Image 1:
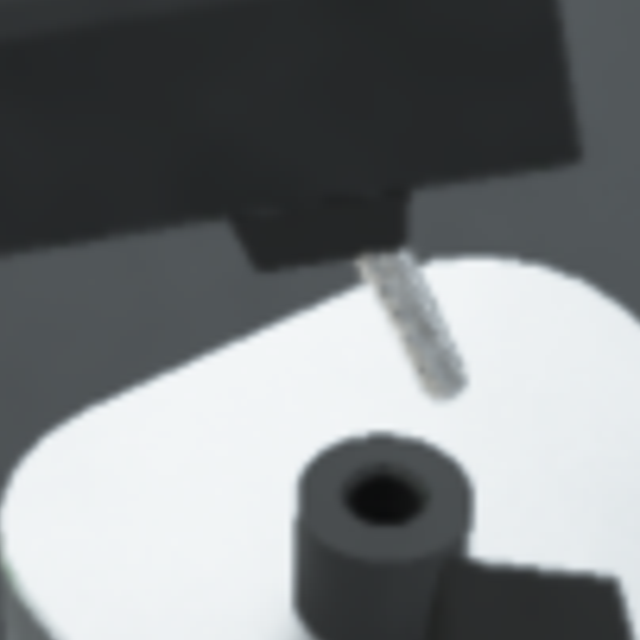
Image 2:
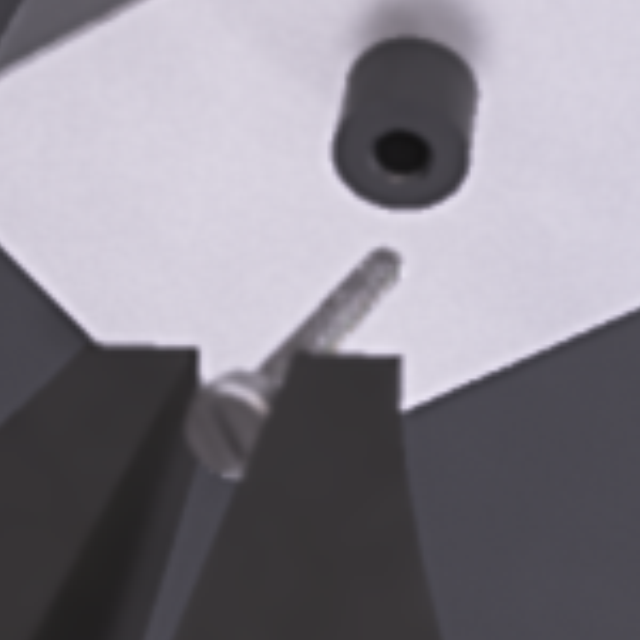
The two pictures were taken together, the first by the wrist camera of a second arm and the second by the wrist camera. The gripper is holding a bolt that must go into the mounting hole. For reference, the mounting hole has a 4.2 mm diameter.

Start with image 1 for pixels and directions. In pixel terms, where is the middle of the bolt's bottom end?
(444, 382)

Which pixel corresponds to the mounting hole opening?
(384, 495)

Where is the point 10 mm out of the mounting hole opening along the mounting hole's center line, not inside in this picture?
(392, 367)

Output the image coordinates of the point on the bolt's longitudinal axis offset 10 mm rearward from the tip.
(397, 282)

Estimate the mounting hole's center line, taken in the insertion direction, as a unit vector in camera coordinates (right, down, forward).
[-0.02, 0.65, 0.76]

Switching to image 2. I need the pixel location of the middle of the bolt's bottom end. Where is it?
(386, 264)

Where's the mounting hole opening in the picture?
(400, 156)

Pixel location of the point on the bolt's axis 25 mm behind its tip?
(242, 418)

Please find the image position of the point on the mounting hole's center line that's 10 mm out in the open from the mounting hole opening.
(385, 241)

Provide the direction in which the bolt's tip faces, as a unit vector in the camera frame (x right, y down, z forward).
[0.19, -0.23, 0.96]

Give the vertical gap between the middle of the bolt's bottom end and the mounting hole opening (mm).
9.0 mm

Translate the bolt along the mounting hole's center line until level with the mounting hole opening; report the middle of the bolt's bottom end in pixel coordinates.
(400, 187)

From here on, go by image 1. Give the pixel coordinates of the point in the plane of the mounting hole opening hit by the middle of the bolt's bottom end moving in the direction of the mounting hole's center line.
(436, 495)

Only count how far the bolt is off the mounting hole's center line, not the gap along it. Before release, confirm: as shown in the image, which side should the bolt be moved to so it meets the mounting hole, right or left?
Left

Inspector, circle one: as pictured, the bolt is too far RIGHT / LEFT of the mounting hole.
Right

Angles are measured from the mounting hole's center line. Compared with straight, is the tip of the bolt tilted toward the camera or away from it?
The tip is tilted 15° away from the camera.

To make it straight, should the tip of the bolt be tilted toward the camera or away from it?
The tip should be tilted 15° toward the camera.

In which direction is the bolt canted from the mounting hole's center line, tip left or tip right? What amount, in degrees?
right, 17°

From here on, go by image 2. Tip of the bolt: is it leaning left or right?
Right.

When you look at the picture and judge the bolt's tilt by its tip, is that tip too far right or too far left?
The tip is too far right.
